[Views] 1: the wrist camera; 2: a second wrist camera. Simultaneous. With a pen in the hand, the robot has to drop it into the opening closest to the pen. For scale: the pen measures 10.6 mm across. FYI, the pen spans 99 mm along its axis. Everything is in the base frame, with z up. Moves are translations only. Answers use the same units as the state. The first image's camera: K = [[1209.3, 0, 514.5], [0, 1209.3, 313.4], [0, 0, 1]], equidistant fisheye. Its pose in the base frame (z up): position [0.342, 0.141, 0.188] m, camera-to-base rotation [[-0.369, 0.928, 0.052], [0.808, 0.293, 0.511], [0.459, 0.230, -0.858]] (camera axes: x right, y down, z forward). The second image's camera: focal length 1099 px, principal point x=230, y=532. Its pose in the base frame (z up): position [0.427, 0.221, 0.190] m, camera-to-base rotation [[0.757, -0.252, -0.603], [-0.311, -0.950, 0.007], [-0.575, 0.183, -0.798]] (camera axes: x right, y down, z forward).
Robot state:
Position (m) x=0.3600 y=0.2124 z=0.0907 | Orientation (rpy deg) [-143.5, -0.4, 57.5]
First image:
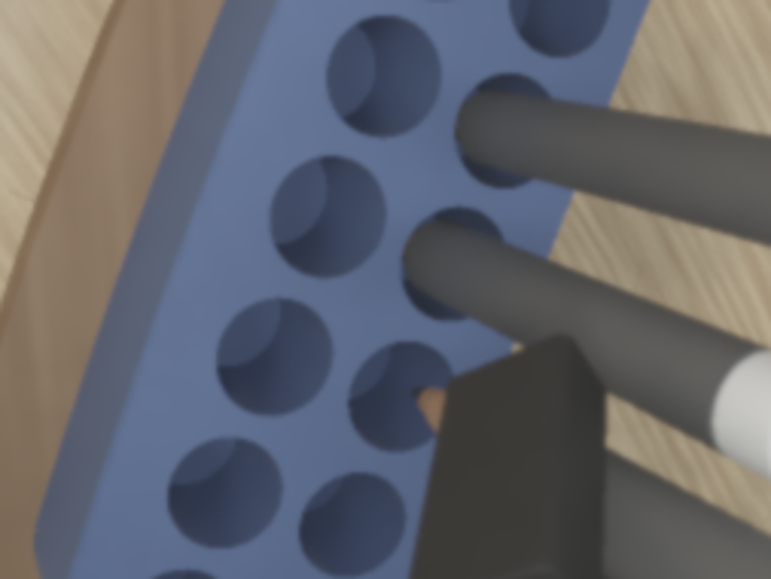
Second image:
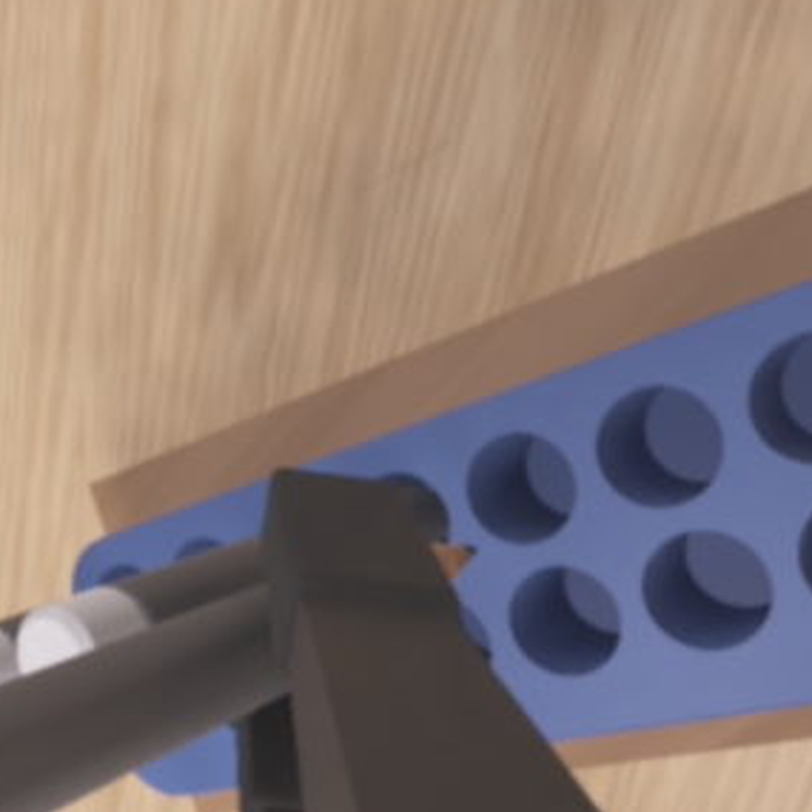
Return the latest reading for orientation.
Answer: [-143.5, -0.4, 57.5]
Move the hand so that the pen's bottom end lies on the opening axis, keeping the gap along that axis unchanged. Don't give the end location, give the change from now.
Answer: x=0.0034 y=0.0053 z=0.0000
